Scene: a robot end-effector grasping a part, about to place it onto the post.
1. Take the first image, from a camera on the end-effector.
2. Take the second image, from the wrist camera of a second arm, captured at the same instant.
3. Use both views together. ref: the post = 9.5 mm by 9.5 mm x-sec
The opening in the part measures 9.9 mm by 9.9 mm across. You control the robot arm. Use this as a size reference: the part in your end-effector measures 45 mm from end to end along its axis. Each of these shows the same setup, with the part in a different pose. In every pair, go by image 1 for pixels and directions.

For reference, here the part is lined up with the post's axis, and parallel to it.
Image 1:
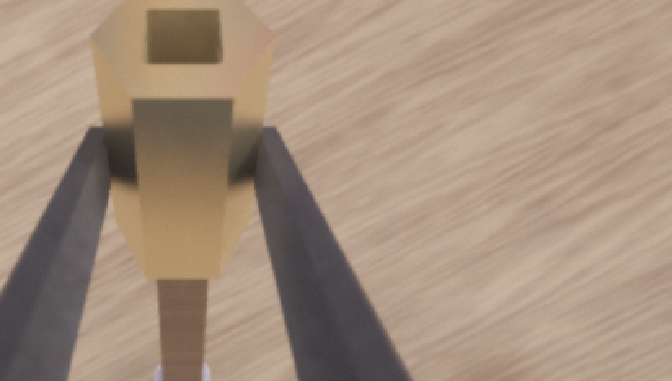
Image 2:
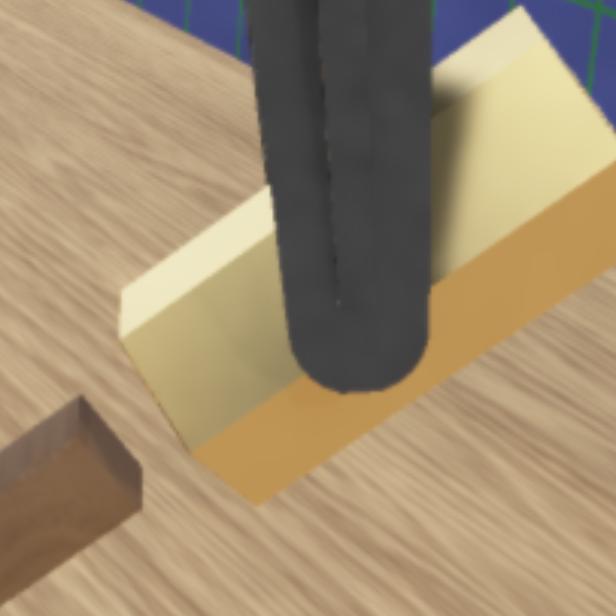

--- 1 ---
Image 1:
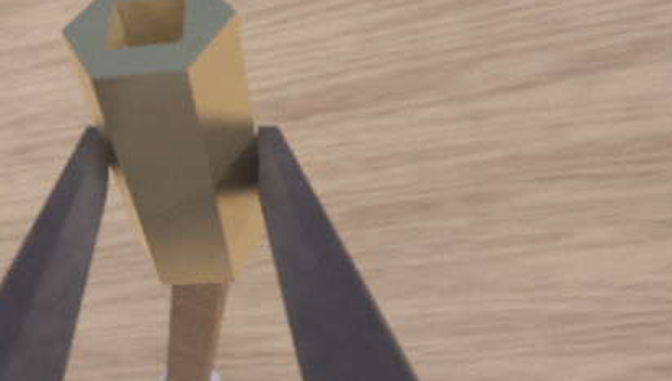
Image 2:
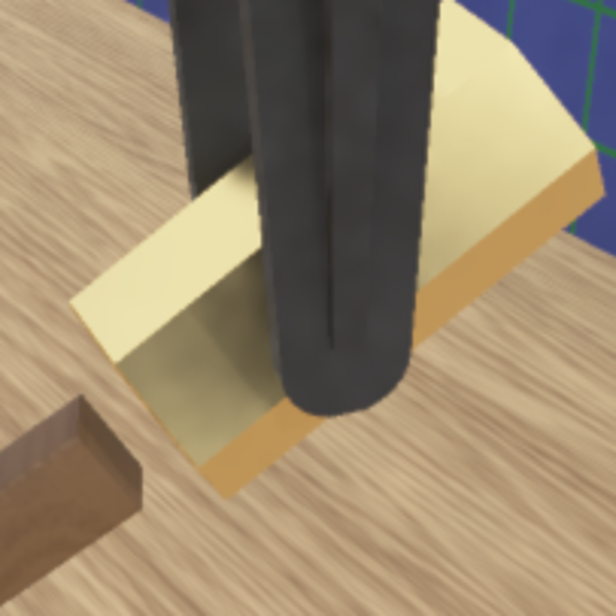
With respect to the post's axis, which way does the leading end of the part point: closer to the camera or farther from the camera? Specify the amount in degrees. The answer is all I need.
4 deg closer

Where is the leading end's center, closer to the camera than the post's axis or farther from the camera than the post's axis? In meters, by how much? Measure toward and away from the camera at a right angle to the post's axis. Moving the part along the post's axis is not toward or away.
0.0011 m closer

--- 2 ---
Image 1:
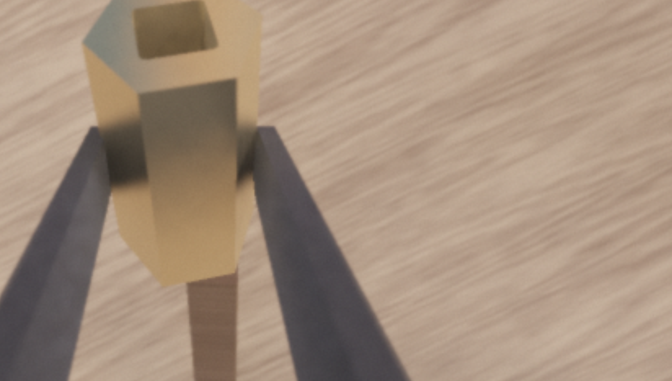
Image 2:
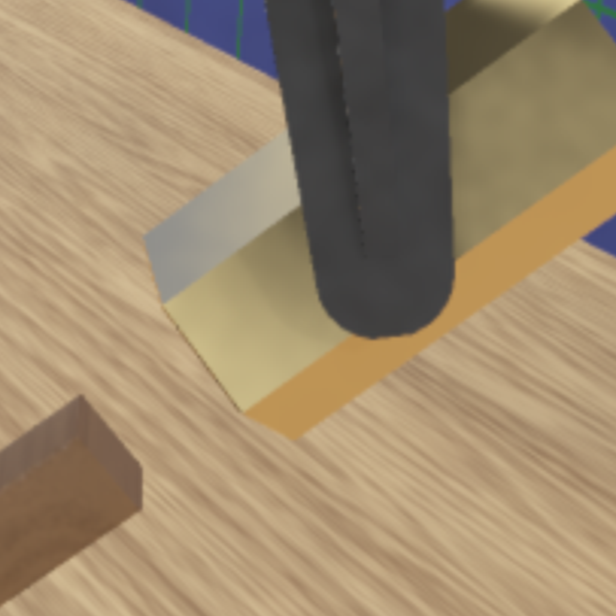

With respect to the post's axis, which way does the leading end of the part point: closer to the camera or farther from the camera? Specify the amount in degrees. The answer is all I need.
1 deg farther

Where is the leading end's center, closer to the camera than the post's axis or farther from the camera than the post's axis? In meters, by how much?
0.0011 m closer

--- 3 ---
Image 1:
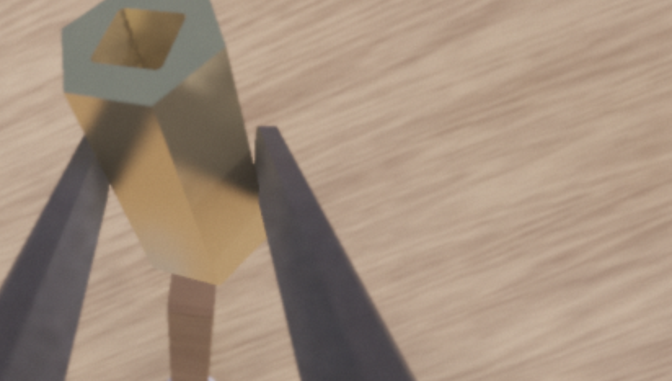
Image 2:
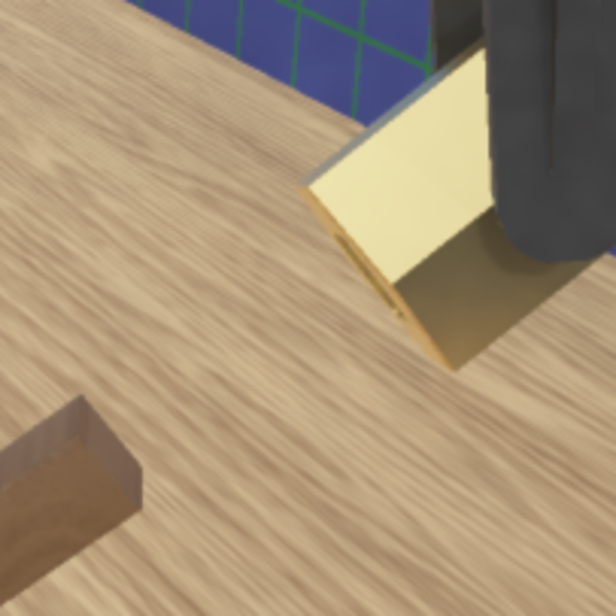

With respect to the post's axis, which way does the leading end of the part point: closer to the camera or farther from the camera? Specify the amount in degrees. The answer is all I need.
1 deg closer

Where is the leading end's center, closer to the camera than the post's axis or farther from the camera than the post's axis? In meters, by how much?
0.0003 m closer

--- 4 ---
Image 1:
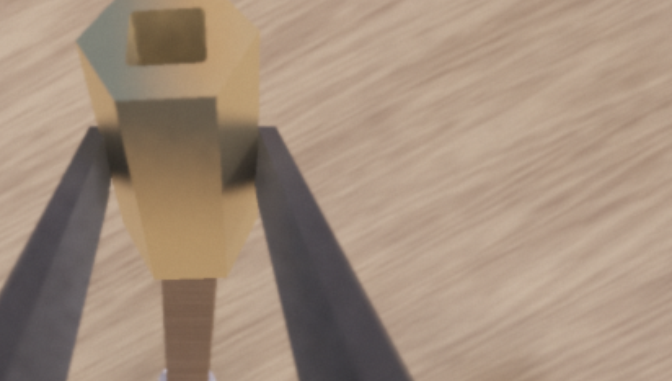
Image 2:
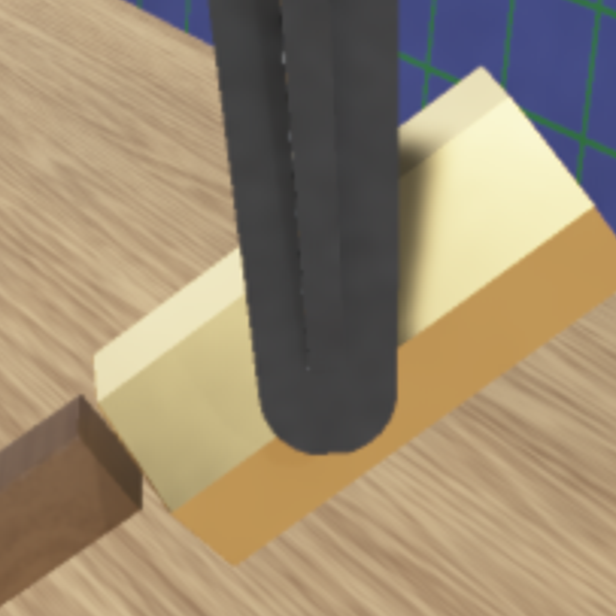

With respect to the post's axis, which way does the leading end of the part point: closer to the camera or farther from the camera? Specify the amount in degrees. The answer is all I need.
0 deg

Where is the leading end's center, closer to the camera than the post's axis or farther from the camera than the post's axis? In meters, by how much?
0.0035 m farther
